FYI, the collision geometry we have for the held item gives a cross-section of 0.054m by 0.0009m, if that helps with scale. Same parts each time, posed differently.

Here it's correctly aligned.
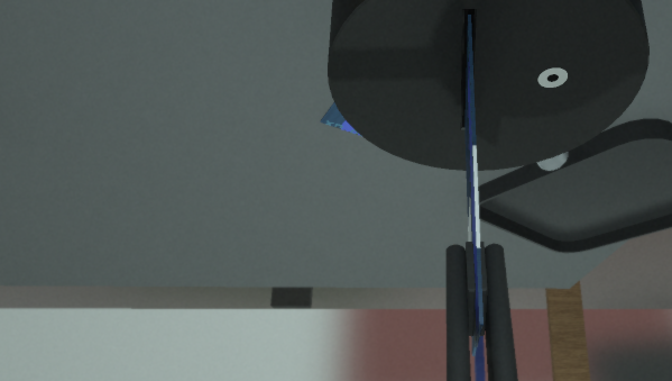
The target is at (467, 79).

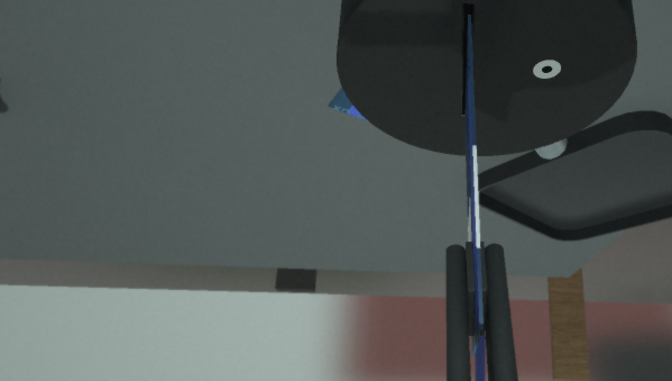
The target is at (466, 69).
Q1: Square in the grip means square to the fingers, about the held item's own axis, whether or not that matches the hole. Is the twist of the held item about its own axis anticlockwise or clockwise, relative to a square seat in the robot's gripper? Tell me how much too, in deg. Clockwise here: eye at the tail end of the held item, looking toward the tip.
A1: 0°
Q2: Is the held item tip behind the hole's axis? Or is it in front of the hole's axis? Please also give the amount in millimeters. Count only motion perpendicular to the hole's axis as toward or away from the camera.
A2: 8.1 mm in front
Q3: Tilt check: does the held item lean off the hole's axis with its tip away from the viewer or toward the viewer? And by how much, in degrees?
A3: 1° away
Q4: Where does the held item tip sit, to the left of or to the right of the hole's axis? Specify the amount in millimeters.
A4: 0.2 mm right
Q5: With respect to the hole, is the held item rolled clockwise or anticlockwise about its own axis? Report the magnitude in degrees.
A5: 0°
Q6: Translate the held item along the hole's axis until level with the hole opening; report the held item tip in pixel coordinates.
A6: (467, 52)
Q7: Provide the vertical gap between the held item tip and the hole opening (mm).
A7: 10.8

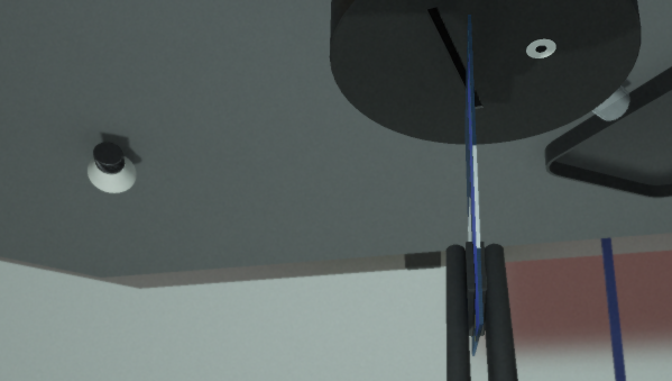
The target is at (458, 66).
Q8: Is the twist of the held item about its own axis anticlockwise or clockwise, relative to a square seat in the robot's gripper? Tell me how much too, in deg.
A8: 0°
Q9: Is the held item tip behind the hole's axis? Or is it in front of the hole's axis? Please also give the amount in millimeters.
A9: 5.4 mm in front
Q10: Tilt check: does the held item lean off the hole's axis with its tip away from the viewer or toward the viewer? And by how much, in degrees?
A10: 5° away
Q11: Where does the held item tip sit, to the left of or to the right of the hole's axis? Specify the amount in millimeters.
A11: 2.7 mm right
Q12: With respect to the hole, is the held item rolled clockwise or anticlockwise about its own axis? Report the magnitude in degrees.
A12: 17° clockwise
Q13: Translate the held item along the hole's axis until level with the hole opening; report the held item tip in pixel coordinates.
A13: (466, 56)
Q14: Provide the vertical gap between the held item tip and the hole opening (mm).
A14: 9.0

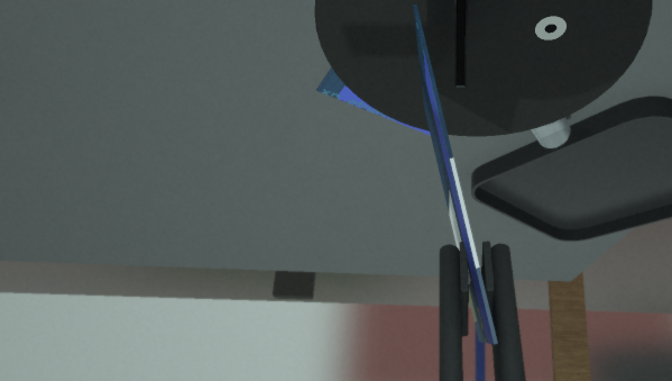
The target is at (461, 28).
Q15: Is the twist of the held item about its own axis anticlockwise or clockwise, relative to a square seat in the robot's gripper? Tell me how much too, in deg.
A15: 1° clockwise
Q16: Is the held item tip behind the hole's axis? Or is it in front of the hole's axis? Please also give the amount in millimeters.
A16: 0.7 mm behind
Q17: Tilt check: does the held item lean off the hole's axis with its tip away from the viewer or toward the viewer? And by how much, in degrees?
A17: 9° toward
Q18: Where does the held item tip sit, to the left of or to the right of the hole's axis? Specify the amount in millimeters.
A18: 12.2 mm left
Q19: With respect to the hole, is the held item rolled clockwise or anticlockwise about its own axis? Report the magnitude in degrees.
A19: 0°
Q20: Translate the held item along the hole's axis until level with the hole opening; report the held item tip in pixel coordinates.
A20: (422, 28)
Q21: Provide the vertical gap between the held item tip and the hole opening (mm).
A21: 13.5

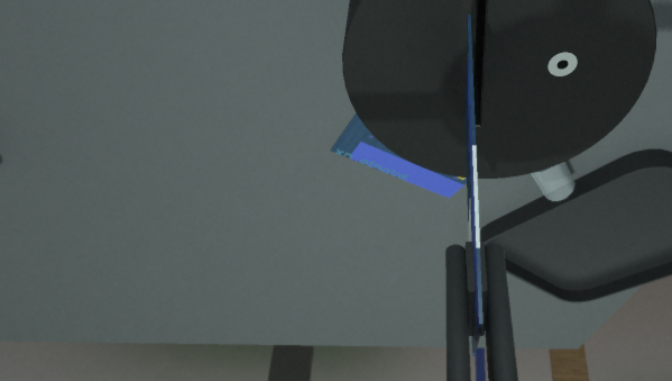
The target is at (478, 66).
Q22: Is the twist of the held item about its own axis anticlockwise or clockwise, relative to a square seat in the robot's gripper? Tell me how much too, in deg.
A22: 0°
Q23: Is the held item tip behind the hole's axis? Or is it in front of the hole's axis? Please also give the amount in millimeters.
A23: 0.4 mm in front
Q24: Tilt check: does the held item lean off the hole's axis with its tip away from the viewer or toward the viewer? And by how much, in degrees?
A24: 10° toward
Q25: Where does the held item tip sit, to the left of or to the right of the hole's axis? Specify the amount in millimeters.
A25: 4.0 mm left
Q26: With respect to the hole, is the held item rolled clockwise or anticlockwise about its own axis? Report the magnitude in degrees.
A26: 0°
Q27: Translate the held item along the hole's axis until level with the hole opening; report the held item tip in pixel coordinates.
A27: (466, 65)
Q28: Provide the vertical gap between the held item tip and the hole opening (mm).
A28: 6.8

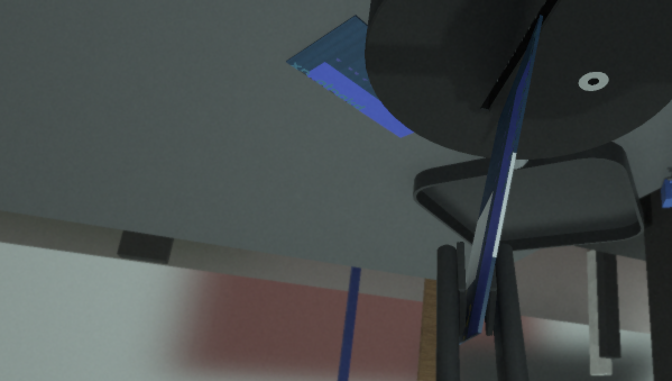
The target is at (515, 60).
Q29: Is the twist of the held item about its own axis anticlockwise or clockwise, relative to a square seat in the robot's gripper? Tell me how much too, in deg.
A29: 7° clockwise
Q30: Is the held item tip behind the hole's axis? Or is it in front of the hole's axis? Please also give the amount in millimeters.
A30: 2.6 mm behind
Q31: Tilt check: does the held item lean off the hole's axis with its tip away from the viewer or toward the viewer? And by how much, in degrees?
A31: 1° toward
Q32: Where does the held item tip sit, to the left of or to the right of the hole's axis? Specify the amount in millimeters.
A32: 0.6 mm right
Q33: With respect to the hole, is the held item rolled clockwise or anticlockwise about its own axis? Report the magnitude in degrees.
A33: 10° anticlockwise
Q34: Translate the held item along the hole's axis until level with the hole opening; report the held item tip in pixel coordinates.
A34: (517, 66)
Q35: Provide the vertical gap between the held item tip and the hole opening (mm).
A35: 3.7

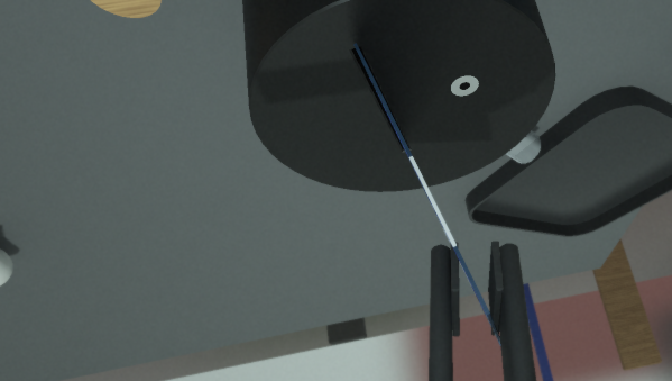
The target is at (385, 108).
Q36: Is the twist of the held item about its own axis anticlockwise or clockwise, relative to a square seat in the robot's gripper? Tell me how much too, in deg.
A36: 9° anticlockwise
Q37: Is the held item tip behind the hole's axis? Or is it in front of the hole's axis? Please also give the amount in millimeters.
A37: 4.6 mm in front
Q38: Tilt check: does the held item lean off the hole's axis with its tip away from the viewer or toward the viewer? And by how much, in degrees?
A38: 3° away
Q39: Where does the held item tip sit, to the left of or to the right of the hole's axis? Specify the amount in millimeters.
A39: 0.4 mm left
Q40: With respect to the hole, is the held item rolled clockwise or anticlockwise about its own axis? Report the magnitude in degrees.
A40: 1° clockwise
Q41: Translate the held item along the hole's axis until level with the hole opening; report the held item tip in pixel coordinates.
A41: (382, 99)
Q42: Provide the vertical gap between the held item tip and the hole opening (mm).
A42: 1.4

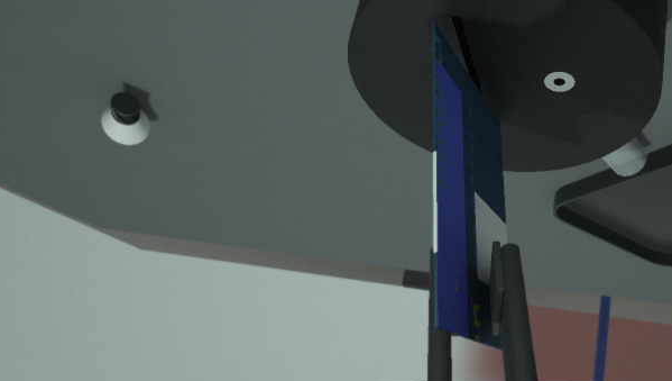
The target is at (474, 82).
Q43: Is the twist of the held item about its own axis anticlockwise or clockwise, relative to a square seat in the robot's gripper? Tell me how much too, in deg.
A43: 25° anticlockwise
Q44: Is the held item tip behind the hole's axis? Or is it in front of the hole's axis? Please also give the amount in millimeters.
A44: 4.0 mm in front
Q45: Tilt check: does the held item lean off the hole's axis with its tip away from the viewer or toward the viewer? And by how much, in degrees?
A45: 3° away
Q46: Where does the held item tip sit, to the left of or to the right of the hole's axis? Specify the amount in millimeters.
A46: 1.4 mm left
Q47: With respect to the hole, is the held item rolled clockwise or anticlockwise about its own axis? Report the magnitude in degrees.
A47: 11° anticlockwise
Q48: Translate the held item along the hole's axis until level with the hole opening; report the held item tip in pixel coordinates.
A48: (472, 74)
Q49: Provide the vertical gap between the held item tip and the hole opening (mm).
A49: 2.2
